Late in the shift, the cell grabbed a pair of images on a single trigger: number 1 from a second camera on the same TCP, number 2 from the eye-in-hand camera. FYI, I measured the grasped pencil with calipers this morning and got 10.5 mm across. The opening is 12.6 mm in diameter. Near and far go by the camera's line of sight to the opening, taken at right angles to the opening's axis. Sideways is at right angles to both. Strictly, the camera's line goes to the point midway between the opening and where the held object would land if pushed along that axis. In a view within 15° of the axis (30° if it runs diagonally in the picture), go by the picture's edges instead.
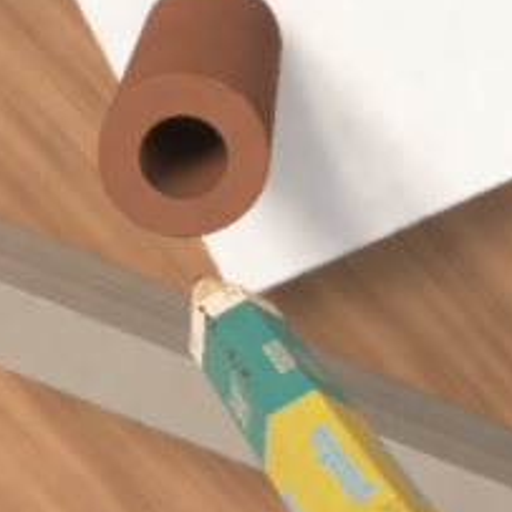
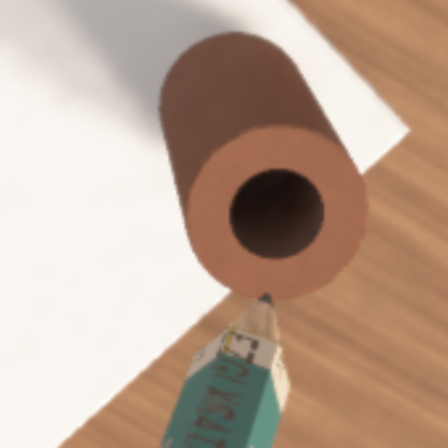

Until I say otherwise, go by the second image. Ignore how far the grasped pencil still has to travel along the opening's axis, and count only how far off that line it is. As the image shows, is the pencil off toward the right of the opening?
No
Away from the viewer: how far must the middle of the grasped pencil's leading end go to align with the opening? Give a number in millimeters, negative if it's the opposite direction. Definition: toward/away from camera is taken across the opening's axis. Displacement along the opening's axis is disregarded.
3
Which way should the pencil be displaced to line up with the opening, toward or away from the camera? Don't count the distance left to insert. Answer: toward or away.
away
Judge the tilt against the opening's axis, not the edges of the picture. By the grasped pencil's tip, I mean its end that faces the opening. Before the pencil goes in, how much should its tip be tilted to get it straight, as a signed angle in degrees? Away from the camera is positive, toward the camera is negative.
+3°
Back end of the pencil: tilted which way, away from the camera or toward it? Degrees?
Away from the camera, 3°
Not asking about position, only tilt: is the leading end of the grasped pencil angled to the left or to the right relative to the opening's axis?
right
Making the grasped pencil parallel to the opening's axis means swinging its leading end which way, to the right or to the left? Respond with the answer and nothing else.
left
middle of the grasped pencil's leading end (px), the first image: x=198, y=280
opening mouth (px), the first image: x=183, y=157
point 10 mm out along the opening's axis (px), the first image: x=178, y=179
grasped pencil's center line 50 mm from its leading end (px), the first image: x=304, y=430
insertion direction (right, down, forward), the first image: [-0.07, -0.27, 0.96]
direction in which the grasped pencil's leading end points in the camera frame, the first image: [-0.34, -0.21, 0.92]
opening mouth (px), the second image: x=276, y=214
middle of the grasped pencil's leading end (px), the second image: x=266, y=297
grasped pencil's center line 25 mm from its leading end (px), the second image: x=231, y=401
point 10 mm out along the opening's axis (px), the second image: x=285, y=235
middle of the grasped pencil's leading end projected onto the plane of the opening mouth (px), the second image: x=235, y=204
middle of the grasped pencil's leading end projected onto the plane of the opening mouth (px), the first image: x=217, y=178
